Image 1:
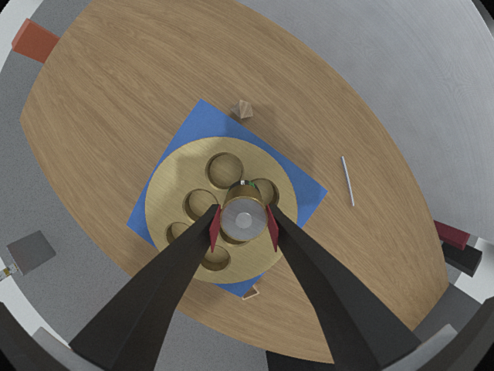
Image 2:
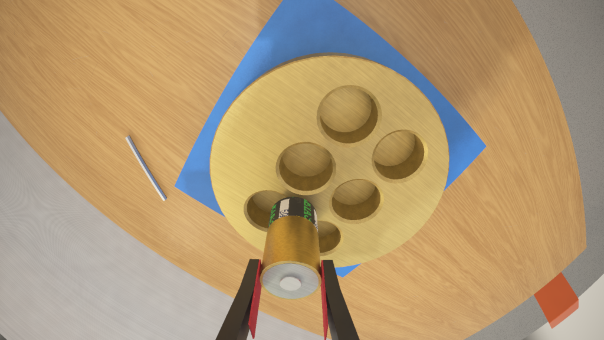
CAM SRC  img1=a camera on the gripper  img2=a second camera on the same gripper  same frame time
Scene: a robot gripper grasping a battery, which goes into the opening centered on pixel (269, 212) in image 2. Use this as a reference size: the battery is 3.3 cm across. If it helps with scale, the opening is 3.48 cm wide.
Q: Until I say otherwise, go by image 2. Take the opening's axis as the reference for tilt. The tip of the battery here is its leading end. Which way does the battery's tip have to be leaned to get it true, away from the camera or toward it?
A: Toward

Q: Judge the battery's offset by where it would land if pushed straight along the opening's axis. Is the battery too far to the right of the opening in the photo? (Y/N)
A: Y
